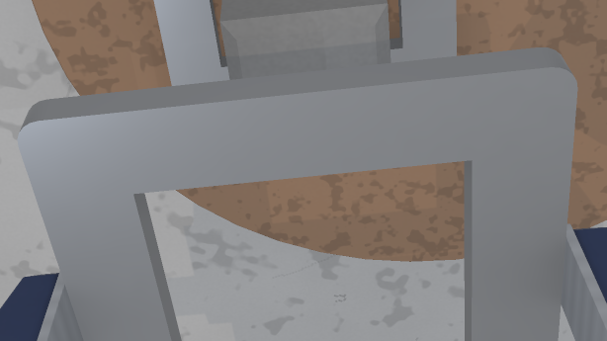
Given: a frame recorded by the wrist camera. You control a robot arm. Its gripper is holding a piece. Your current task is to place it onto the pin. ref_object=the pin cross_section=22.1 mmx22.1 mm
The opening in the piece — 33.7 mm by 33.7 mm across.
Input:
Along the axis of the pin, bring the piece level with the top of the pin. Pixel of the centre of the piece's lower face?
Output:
[306, 137]

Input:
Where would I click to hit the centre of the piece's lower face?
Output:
[314, 272]

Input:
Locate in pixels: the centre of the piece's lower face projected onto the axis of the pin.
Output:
[322, 220]

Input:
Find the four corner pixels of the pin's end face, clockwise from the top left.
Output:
[236, 40], [374, 25], [382, 139], [254, 151]

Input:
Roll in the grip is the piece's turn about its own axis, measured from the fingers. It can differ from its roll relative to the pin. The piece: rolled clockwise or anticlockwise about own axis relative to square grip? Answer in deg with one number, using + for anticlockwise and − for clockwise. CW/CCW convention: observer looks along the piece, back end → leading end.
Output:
0.0

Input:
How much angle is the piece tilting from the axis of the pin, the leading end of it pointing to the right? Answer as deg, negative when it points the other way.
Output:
-0.2

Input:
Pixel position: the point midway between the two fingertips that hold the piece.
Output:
[315, 278]

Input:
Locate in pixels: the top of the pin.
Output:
[312, 91]

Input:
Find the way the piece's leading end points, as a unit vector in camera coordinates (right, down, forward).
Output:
[-0.01, -0.52, 0.86]

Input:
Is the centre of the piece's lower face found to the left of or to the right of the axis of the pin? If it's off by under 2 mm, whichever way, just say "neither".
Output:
neither

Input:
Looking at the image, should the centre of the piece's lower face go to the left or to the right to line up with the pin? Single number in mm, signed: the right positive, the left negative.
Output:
1.3

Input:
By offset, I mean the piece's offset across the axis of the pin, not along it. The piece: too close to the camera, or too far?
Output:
Too far

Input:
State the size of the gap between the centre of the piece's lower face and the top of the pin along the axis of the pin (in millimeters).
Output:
26.5 mm

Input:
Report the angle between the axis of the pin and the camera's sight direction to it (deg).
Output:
32.1 deg
